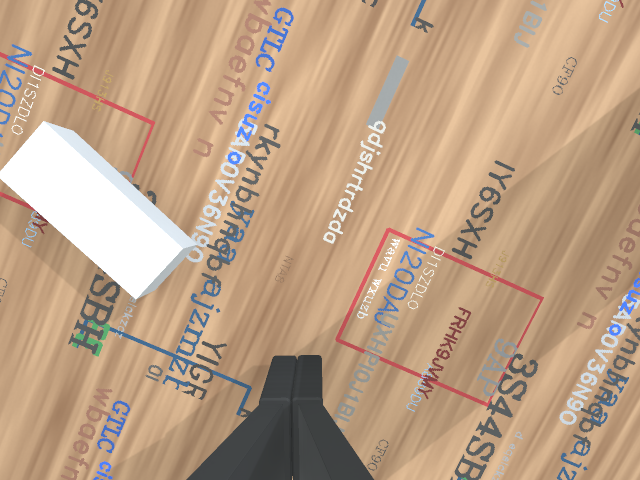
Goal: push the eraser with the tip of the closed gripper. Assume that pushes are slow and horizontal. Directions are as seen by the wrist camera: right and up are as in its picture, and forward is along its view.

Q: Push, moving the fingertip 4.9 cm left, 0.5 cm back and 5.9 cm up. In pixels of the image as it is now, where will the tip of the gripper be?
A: (156, 229)

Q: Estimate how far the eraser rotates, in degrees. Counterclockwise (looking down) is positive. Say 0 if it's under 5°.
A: 20
